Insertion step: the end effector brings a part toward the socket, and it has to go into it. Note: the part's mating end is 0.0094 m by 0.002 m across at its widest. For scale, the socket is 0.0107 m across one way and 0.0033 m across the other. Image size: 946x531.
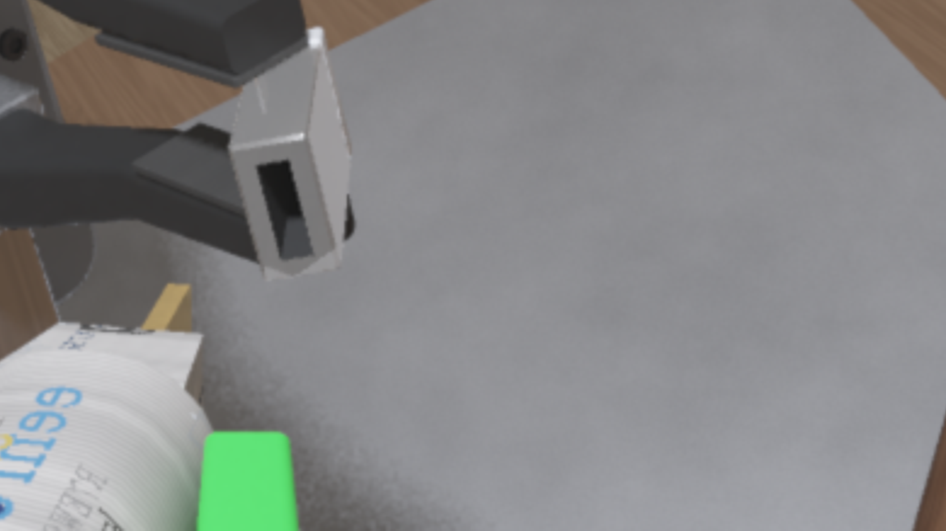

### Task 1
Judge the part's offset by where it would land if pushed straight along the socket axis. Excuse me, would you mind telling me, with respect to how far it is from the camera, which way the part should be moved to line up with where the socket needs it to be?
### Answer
Nearer the camera
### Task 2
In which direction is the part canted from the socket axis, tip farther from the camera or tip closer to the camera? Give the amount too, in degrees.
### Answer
9.8° farther
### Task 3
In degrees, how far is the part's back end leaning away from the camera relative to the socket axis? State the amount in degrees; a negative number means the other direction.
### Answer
-9.8
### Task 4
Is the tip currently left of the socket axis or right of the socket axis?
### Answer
left
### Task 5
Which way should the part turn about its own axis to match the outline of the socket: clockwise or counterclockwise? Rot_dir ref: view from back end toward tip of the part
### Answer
counterclockwise
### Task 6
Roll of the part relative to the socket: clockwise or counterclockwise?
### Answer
clockwise
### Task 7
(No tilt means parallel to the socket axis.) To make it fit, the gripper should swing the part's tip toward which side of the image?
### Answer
Left
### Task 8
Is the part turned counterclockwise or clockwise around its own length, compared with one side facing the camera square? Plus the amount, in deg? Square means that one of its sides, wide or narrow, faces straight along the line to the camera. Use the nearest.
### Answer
26.3° counterclockwise
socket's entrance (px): (285, 210)
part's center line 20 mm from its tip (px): (127, 428)
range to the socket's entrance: 16.7 cm
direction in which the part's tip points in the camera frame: [0.14, -0.16, 0.98]
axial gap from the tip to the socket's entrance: 10.0 mm
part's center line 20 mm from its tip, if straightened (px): (148, 471)
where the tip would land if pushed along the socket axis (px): (197, 264)
